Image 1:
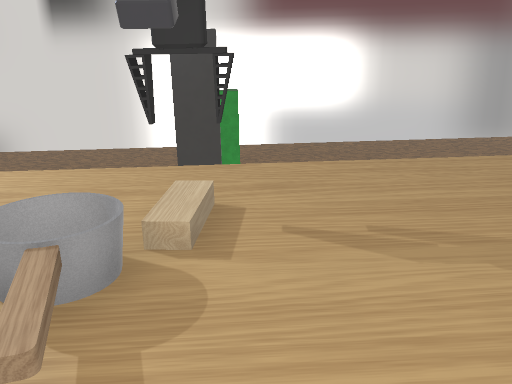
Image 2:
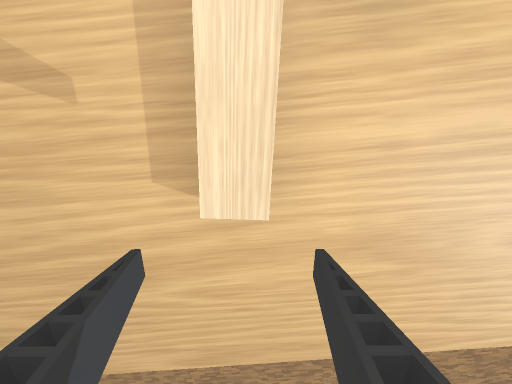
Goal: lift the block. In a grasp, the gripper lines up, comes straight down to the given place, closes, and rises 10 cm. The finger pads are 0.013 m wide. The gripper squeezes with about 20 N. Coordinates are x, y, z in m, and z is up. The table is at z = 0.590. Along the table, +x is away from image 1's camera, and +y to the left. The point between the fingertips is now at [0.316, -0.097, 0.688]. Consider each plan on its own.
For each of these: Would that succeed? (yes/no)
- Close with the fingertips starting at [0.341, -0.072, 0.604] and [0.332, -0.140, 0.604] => yes
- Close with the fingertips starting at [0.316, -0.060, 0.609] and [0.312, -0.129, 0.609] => yes
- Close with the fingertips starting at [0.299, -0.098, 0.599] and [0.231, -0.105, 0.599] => no
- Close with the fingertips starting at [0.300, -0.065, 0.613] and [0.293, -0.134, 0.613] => yes
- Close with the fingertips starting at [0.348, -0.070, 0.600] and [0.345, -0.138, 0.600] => no
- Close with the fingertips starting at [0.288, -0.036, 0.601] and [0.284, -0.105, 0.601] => no
